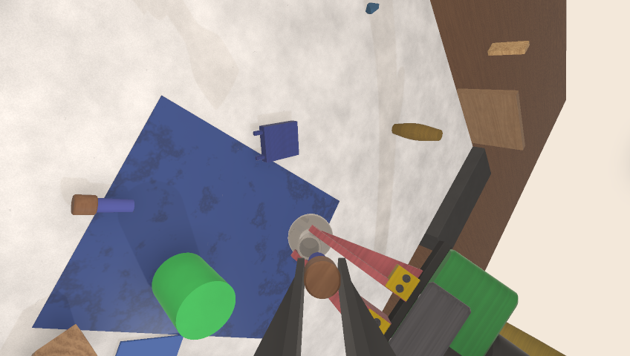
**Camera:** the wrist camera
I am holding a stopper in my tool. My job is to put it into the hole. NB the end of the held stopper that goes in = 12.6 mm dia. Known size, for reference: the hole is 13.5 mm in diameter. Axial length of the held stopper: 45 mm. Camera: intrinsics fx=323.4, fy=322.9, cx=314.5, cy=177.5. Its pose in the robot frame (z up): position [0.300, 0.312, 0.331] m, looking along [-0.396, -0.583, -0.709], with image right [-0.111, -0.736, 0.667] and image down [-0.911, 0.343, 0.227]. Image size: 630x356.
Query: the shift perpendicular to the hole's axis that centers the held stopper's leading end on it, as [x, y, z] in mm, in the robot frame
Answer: [5.2, 2.1, -5.2]

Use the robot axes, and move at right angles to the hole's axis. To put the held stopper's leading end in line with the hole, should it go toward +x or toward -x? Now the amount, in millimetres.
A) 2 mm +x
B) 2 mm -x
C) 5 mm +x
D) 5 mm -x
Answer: C

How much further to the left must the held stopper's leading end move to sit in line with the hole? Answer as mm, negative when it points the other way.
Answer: 6

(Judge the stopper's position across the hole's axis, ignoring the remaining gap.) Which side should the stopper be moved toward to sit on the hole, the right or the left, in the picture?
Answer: left

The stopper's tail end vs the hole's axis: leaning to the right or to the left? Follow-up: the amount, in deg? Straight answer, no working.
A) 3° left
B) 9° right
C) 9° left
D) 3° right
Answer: D

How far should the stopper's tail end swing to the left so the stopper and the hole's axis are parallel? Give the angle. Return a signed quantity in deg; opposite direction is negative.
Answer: 3

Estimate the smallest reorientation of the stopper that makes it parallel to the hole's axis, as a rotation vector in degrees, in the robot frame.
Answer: [-2, 1, 0]

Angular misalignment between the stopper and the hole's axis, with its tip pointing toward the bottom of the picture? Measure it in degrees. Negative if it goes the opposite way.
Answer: -1

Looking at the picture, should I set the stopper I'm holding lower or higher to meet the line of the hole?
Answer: higher

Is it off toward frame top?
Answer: No

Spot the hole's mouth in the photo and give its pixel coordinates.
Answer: [309, 247]

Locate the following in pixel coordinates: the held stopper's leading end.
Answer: [317, 262]

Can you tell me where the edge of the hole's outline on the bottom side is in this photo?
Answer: [309, 257]

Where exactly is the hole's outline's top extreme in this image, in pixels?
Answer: [309, 237]

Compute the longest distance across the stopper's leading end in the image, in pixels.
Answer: 20

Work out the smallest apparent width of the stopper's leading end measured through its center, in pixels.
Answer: 19

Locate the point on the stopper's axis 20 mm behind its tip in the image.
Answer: [319, 269]

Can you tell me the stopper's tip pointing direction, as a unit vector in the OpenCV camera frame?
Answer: [-0.04, 0.07, 1.00]

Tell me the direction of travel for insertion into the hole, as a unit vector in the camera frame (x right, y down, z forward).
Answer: [0.00, 0.08, 1.00]

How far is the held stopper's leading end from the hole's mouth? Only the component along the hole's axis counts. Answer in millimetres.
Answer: Can't tell exactly from nearly end-on: roughly 13 to 37 mm. A look from the side would settle it.

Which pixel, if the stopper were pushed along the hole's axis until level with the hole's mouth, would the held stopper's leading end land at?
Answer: [317, 255]
